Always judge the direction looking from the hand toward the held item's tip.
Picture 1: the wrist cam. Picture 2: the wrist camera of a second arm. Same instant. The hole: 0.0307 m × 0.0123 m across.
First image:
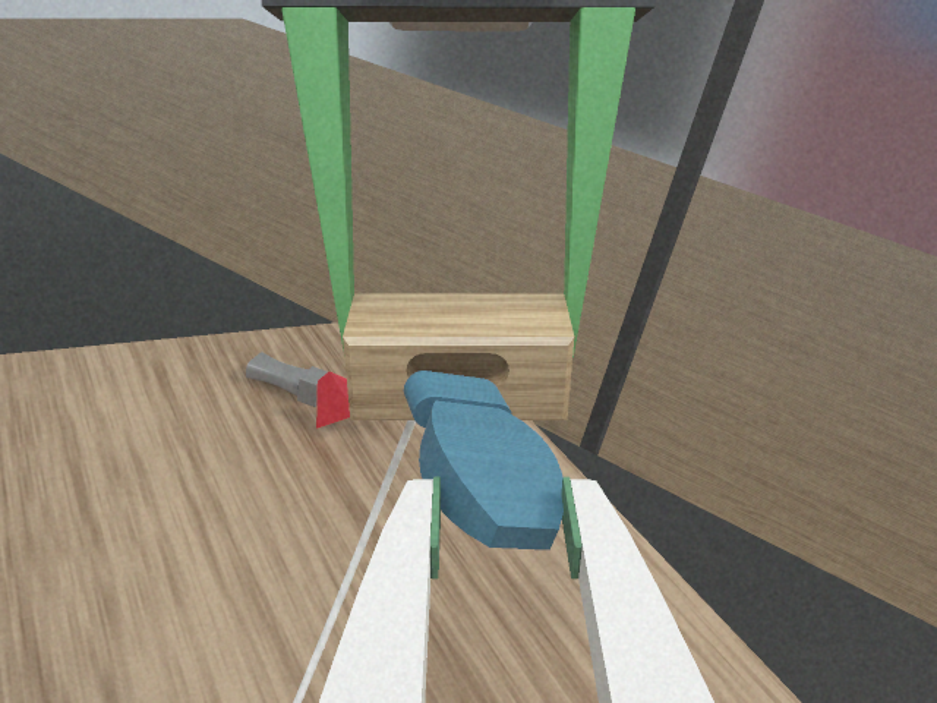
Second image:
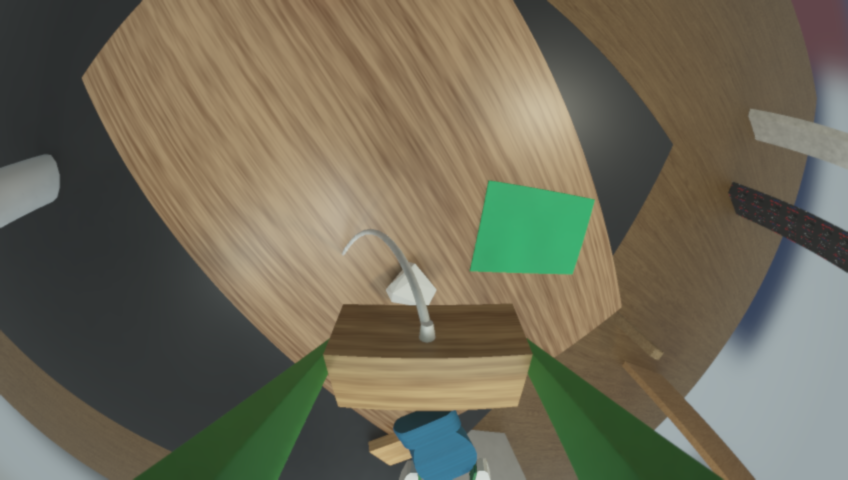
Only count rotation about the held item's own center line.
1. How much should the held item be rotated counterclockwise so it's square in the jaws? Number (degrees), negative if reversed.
18.0
